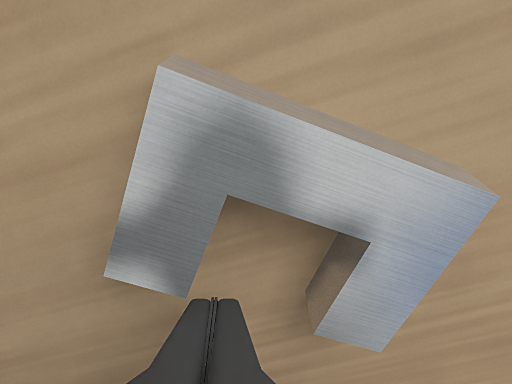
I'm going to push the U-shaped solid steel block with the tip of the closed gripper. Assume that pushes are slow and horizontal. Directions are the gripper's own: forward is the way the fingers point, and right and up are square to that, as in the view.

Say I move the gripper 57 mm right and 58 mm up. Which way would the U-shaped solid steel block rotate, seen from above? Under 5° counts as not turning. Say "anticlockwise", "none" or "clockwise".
anticlockwise

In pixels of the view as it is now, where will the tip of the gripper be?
[454, 128]

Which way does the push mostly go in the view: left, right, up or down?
right
